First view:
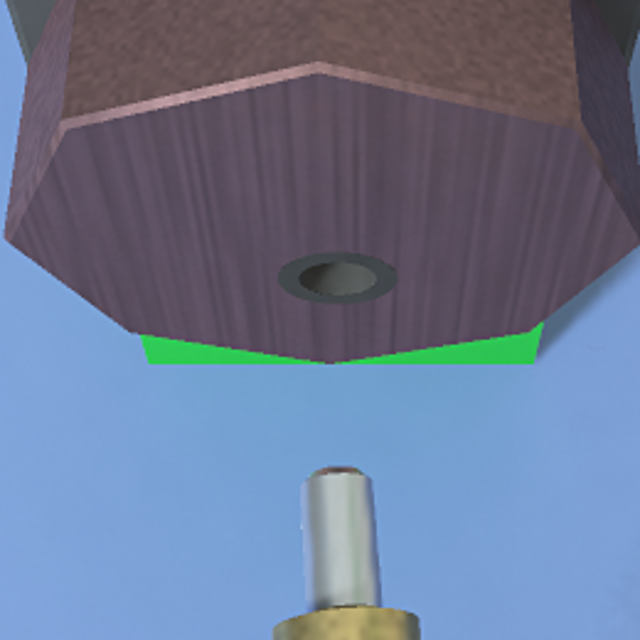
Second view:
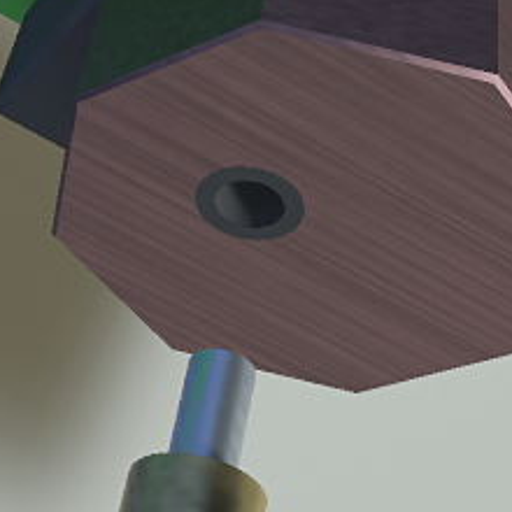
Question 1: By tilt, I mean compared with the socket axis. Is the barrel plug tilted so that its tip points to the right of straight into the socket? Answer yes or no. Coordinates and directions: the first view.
no

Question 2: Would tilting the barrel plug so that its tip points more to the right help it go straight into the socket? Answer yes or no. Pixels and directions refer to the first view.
yes

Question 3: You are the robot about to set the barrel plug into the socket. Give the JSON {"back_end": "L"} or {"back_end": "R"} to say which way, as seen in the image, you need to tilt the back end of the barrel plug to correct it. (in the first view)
{"back_end": "L"}
